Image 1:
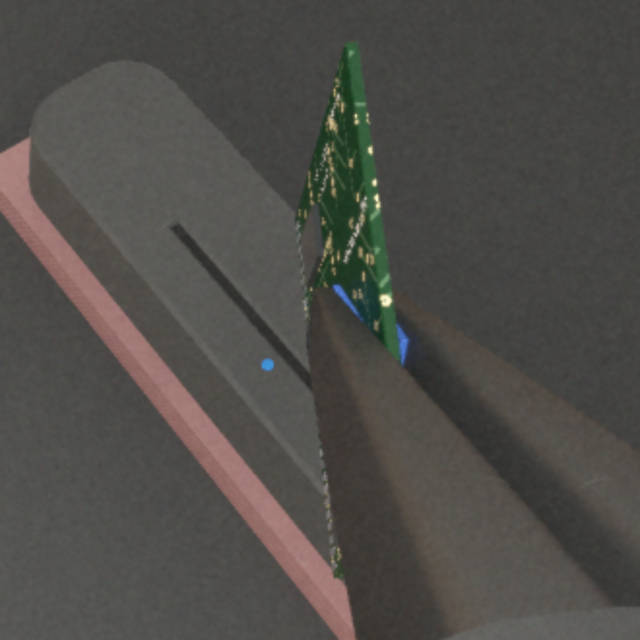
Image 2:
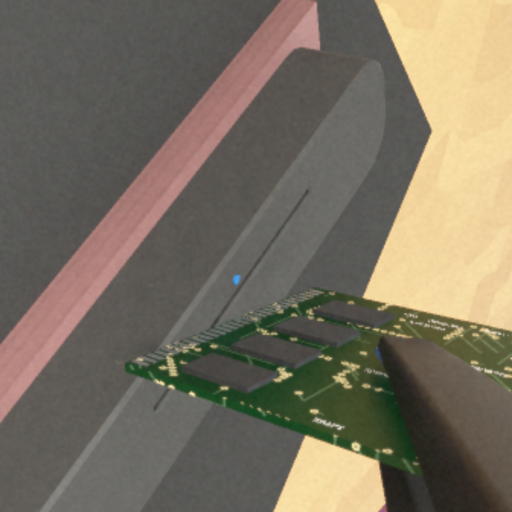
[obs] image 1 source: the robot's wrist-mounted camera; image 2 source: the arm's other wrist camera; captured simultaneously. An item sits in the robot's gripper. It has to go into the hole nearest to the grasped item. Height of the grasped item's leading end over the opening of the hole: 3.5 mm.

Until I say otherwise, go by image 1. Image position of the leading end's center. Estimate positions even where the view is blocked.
(317, 388)
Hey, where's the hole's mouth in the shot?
(287, 352)
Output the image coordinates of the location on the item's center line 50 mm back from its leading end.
(374, 281)
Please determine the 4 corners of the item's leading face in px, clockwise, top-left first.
(295, 224), (304, 224), (342, 572), (332, 572)
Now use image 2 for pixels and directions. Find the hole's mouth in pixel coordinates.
(238, 292)
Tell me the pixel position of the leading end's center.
(230, 323)
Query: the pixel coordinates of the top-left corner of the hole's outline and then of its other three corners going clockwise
(308, 189), (309, 195), (160, 408), (158, 403)
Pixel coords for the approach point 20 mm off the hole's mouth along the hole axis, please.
(326, 324)
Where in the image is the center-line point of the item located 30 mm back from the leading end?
(366, 361)
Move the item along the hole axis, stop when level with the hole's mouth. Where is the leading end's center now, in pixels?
(215, 318)
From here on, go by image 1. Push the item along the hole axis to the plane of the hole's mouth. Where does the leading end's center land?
(312, 396)
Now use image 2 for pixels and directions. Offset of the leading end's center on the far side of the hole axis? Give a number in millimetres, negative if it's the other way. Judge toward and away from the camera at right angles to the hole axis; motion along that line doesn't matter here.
-6.1
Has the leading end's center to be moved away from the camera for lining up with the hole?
yes
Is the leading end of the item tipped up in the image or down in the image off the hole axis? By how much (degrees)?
down, 5 degrees
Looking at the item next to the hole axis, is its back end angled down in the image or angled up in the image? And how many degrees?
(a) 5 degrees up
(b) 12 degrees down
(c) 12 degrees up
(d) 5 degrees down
a
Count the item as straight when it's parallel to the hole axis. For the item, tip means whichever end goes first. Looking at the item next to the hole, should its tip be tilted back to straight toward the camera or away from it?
Its tip should be tilted back toward the camera.
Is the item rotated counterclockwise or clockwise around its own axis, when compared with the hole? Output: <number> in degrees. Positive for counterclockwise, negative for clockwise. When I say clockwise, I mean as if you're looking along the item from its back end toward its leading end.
-34
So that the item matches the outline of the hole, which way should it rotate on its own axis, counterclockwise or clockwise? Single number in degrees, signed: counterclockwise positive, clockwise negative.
+34
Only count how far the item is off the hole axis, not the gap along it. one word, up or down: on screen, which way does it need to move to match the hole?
up
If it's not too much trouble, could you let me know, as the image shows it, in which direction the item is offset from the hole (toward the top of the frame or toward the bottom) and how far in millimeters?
Toward the bottom of the frame, 6.5 mm
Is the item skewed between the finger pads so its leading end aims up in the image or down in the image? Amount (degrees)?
down, 8 degrees
